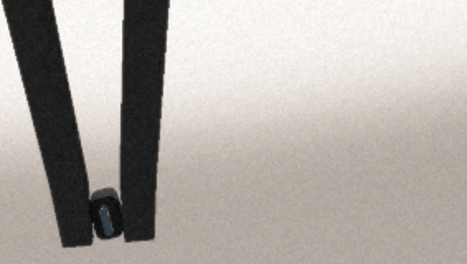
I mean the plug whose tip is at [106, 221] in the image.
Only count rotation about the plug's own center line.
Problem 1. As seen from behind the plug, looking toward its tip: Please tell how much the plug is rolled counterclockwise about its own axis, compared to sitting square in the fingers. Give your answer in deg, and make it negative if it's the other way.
-9
